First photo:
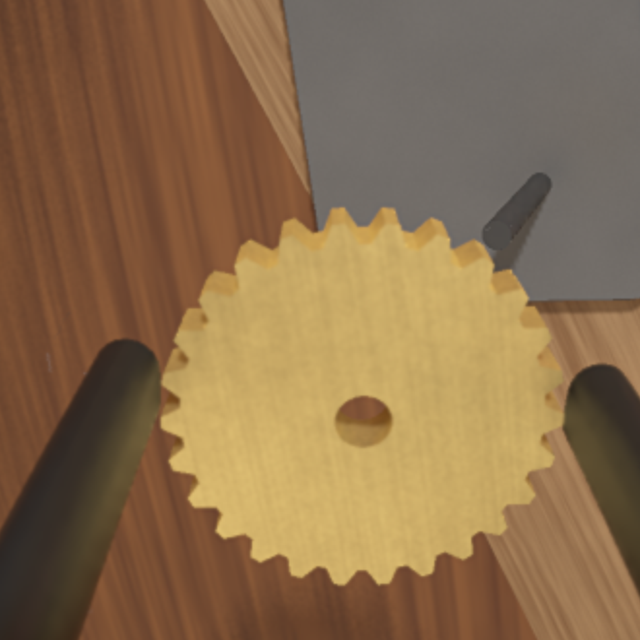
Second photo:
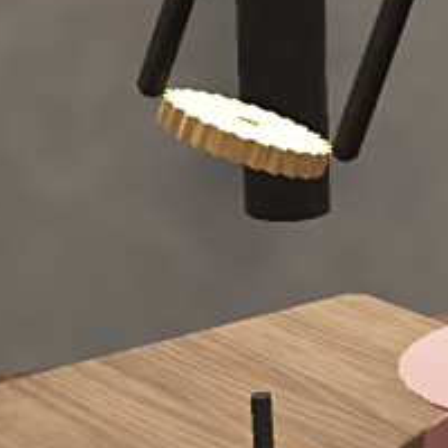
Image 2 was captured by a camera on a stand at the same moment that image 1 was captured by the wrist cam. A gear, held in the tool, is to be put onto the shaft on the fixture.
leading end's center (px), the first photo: [361, 395]
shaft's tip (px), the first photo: [496, 235]
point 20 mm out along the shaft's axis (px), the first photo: [473, 262]
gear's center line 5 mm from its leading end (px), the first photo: [363, 413]
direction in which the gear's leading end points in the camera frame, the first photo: [-0.01, -0.42, 0.91]
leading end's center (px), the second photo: [240, 145]
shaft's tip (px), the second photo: [260, 395]
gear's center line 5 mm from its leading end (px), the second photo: [246, 128]
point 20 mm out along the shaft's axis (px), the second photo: [256, 328]
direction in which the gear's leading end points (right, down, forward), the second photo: [-0.35, 0.91, 0.20]
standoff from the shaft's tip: 72.8 mm
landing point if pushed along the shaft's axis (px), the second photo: [255, 398]
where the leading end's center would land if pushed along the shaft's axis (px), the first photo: [487, 246]

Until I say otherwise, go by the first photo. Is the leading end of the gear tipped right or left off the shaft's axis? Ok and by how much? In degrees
left, 21.4 degrees

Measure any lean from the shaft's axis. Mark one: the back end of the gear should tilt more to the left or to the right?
left

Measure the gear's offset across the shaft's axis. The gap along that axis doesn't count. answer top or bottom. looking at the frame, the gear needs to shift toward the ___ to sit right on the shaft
top

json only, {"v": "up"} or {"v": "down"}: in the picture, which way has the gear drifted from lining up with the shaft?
{"v": "down"}

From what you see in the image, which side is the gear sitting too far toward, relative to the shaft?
The left

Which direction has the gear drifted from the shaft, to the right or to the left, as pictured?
It has drifted to the left.
